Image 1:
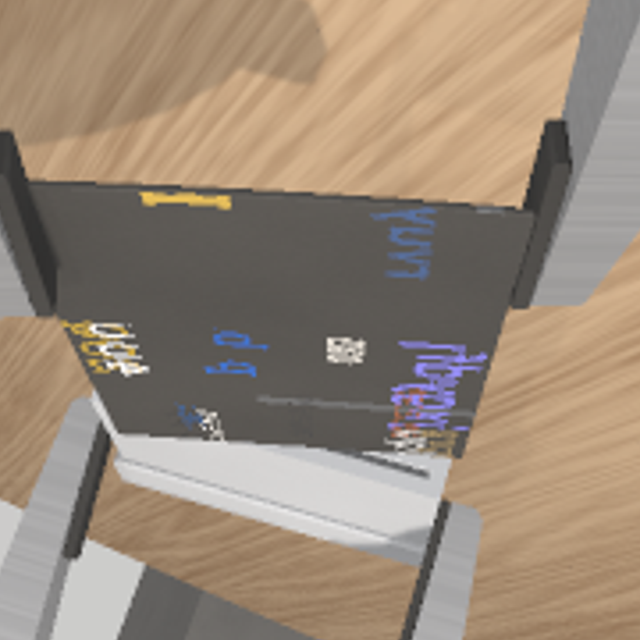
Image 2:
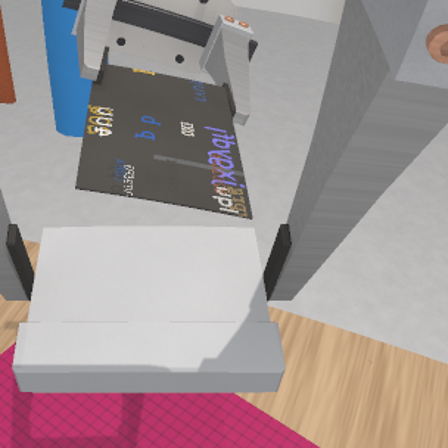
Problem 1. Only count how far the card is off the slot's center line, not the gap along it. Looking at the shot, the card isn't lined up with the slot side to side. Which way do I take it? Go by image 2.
Left

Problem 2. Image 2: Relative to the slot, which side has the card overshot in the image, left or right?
Right

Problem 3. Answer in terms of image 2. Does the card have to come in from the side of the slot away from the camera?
No
